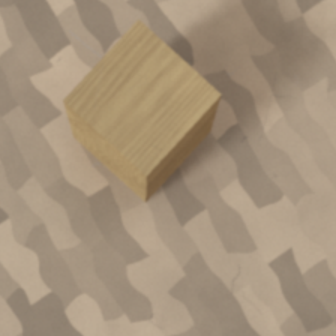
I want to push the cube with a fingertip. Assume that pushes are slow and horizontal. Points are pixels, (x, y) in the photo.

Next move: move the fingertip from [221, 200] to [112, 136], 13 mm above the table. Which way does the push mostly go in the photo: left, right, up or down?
left

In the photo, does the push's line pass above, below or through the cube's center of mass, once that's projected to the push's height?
Below it

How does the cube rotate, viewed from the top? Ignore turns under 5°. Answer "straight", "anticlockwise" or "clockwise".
clockwise
